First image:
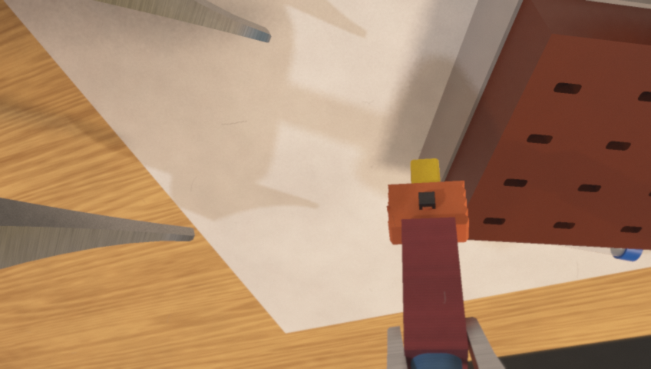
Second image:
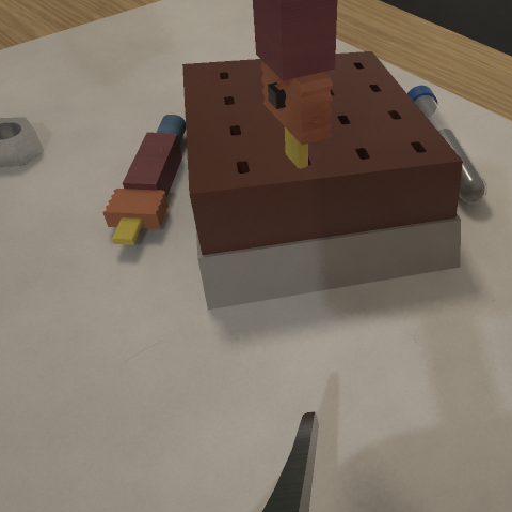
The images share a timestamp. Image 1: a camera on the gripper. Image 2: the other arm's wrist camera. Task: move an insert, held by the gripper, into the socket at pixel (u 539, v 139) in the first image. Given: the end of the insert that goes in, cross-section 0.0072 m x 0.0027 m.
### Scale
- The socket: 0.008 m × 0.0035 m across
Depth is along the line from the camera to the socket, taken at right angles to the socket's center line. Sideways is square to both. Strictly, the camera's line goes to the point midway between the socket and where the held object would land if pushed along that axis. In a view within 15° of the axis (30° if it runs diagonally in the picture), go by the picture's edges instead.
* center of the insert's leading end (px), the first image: [424, 162]
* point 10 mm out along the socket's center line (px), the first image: [550, 161]
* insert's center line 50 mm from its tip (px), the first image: [434, 335]
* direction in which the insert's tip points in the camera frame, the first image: [0.07, -0.72, 0.69]
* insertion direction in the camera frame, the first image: [-0.07, -0.71, 0.70]
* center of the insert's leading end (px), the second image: [296, 159]
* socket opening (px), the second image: [304, 160]
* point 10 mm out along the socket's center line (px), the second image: [302, 130]
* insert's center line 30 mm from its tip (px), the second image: [294, 32]
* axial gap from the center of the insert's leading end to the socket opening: 23.9 mm
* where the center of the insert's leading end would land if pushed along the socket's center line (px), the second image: [303, 243]
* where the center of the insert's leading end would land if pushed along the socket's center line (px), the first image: [408, 105]
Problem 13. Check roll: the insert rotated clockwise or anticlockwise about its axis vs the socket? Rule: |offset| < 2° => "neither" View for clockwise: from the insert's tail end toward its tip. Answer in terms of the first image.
anticlockwise
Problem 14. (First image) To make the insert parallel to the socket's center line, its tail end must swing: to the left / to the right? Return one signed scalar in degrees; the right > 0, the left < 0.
+8
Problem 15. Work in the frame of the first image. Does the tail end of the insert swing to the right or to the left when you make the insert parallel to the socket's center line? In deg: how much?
right, 8°
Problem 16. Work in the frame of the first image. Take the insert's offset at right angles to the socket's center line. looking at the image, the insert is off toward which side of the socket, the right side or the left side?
the left side
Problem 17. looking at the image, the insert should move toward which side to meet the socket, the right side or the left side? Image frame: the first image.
the right side
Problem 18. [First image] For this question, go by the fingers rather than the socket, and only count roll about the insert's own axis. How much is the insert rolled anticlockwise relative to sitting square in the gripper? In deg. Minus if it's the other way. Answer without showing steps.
0
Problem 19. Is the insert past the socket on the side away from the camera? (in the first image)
No
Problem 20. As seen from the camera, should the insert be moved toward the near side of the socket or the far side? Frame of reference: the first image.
far
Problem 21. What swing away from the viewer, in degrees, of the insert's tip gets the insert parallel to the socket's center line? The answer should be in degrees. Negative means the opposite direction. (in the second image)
-8
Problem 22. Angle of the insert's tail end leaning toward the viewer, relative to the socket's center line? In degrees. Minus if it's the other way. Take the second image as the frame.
+8
